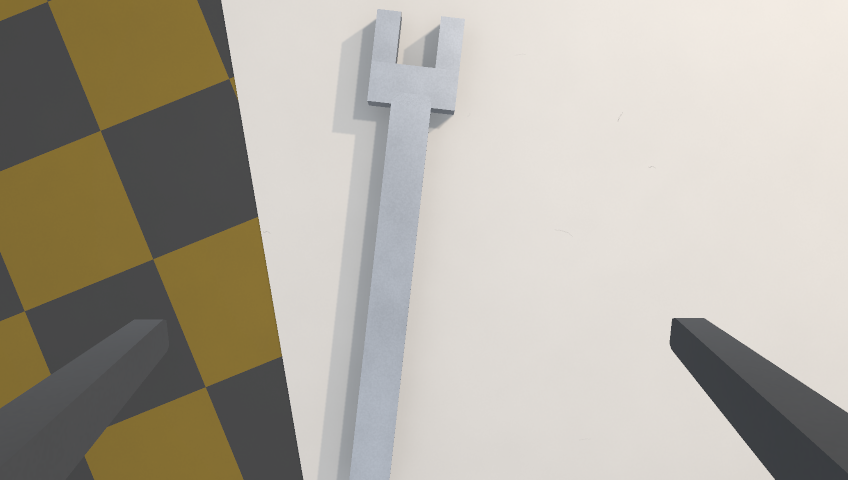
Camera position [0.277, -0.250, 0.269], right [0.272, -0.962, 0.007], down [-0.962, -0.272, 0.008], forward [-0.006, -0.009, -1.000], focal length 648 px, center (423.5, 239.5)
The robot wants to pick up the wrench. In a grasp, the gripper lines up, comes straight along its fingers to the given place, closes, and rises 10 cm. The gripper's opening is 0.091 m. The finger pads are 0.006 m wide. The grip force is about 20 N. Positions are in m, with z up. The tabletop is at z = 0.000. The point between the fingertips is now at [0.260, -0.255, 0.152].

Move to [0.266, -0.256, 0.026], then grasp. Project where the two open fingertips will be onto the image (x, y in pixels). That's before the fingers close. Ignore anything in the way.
[306, 265] and [548, 265]

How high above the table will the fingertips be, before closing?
0.026 m

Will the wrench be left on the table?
Yes.

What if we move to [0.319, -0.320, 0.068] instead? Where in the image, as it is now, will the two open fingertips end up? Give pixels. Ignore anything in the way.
[525, 165] and [817, 165]

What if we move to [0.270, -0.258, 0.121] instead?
[244, 273] and [641, 272]
